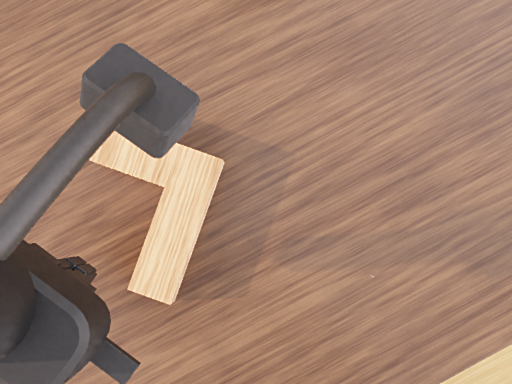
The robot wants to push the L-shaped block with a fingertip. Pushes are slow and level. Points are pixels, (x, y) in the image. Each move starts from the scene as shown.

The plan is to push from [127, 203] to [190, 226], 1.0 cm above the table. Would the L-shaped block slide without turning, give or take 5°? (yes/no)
no

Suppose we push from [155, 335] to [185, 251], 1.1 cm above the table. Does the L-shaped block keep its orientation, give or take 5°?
No

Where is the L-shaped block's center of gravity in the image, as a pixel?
[163, 199]
